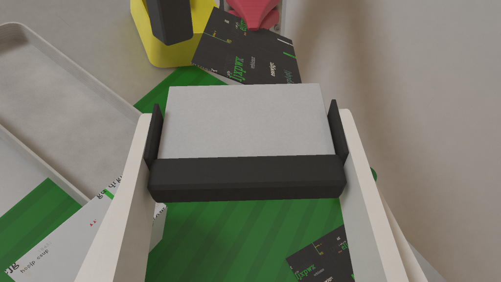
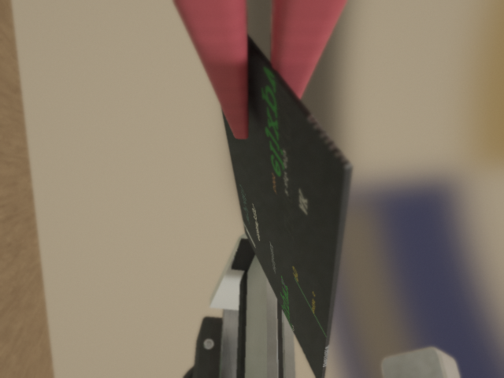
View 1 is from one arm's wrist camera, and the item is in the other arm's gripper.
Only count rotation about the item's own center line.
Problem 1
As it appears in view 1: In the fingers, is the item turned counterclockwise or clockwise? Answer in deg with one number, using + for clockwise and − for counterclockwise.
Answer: 23.1
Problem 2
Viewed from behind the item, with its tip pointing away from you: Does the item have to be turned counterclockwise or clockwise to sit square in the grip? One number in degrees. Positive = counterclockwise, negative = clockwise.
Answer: -23.1
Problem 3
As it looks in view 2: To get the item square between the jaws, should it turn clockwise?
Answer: yes
